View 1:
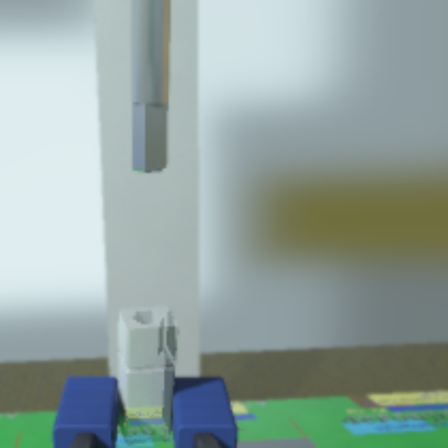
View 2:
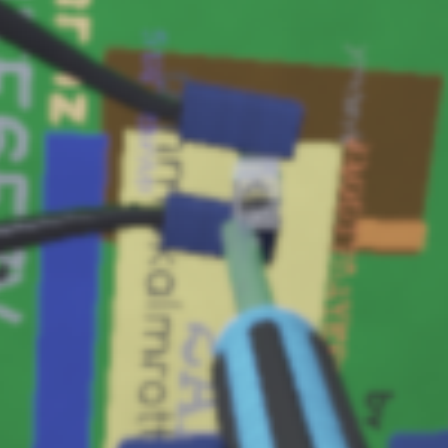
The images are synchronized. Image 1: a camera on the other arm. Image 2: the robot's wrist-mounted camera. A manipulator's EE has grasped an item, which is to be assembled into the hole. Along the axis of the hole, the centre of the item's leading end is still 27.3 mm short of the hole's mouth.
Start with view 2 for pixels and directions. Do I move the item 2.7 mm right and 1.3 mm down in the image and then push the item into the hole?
No. Tilt the item's tail end 6° left, pivoting on its tip. Turn it 2° clockwise, as seen from its tail end. Then make that move, and push it straight in.
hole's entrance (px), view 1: (148, 317)
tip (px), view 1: (149, 170)
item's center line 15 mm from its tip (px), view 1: (150, 65)
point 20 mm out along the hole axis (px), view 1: (152, 210)
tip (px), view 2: (236, 233)
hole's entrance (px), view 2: (256, 203)
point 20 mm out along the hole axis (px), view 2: (253, 229)
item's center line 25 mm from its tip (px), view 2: (246, 272)
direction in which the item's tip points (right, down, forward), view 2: [-0.11, -0.40, 0.91]
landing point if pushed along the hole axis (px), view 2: (242, 196)
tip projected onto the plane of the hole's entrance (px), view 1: (144, 323)
